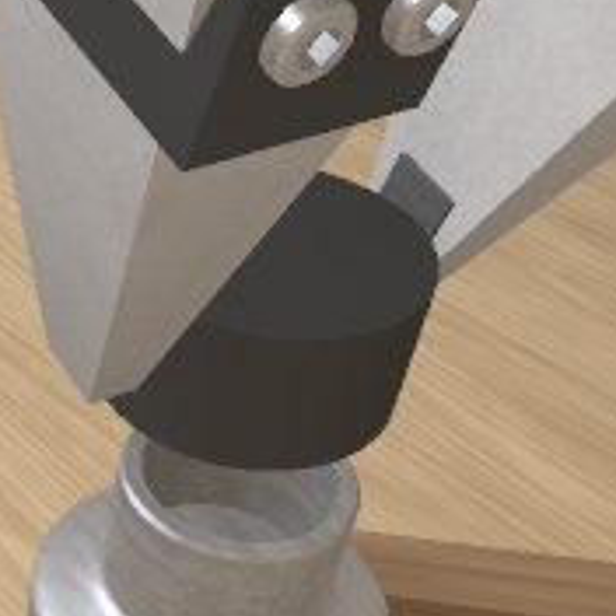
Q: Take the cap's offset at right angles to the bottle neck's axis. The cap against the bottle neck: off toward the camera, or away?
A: away

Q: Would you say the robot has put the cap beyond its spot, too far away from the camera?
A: Yes

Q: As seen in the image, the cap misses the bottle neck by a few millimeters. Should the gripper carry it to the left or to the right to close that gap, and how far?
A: To the right, 2.3 mm
